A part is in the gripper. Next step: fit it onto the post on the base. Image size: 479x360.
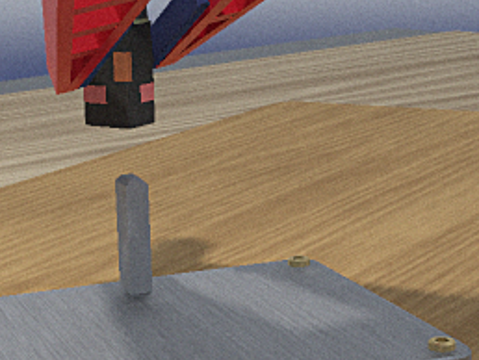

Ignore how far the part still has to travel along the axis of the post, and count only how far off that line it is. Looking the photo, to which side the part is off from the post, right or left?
Left
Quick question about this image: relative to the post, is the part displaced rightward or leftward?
It's displaced leftward.
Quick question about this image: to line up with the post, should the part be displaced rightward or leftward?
It should be displaced rightward.
